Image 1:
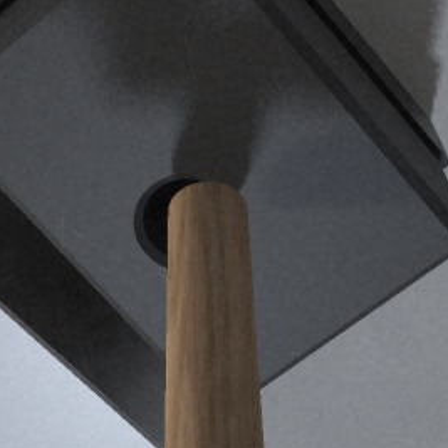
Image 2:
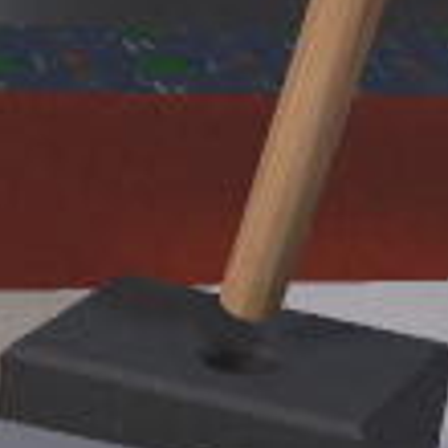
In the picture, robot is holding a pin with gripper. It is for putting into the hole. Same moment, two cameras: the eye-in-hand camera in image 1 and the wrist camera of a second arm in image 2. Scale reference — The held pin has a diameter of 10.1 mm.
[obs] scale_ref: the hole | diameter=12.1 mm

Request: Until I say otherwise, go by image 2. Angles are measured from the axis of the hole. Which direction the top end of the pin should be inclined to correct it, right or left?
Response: It should be inclined to the left.
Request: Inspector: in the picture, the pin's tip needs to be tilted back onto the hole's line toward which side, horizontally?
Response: Right
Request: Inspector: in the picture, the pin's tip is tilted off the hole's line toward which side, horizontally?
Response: Left
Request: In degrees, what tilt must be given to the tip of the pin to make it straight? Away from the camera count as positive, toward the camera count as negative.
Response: -13°
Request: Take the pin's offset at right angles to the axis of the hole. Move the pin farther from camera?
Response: No
